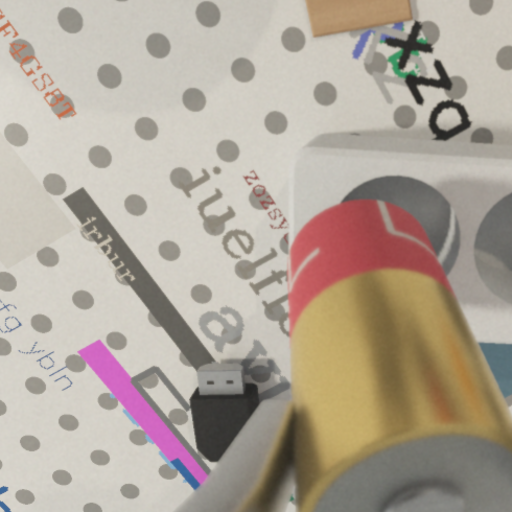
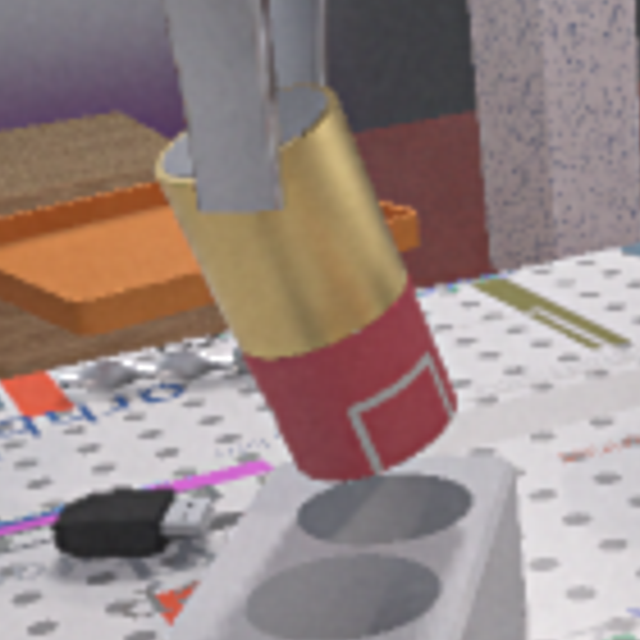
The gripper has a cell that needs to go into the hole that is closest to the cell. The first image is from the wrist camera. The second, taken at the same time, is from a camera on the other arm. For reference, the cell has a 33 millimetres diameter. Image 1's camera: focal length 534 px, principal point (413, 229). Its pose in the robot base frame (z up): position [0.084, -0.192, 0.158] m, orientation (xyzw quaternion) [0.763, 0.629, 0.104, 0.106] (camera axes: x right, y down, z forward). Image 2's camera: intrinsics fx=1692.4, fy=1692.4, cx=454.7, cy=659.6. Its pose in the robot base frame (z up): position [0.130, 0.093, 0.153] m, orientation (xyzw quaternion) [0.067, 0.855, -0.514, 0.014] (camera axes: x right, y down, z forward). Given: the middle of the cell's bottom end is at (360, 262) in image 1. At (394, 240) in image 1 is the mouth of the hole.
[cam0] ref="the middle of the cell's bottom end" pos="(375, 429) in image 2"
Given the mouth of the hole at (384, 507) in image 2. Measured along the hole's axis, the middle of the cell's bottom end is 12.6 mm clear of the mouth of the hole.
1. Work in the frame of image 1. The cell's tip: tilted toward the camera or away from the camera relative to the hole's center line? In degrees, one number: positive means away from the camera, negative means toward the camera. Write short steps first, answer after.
If it were straight, the cell would be seen about 21° from end-on
It's seen about 34° from end-on
Its rear end leans 34 - 21 = 13° away from the camera, so its tip points toward the camera
Final answer: -13
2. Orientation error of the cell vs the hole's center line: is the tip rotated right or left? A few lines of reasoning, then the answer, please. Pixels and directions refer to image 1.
Tip at (360, 262)
50 mm back along its center line: (405, 442)
If it were straight, that would be at (336, 386)
The difference has a component of 75.3 px right
At about 6.82 px/mm, that's 75.3 / 6.82 = 11.0 mm
Its rear end leans asin(11.0 / 50) = 13° that way, so its tip points left
Final answer: left
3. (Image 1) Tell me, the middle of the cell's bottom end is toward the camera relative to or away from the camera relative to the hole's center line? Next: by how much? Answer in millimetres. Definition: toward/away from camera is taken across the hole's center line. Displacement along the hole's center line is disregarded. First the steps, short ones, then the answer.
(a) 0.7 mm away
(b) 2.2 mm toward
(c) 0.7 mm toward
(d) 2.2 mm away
Image 1: tip at (360, 262), hole at (394, 240)
Image 2: tip at (375, 429), hole at (384, 507)
Let g be the gap along the axis, d the offset away from image 1's camera, and s the offset to the right in image 1
s ≈ -7.6 mm
In image 1 it looks 5.3 mm out along the axis: 0.31 g + 0.95 d + 0.09 s = 5.3
In image 2 it looks 14.7 mm out along the axis: 0.92 g + 0.11 d - 0.37 s = 14.7
Solving: g = 12.7 mm, d = 2.2 mm
Final answer: d
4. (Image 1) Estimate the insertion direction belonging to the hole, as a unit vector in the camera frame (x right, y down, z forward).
[-0.02, -0.29, 0.96]
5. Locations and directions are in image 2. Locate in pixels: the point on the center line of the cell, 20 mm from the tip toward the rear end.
(335, 339)
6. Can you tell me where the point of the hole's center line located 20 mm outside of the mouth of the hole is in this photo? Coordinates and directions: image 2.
(372, 406)
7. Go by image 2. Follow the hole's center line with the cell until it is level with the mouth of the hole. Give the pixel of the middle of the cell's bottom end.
(383, 491)
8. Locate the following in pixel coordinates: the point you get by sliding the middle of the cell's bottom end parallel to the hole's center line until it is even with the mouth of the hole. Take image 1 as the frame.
(364, 245)
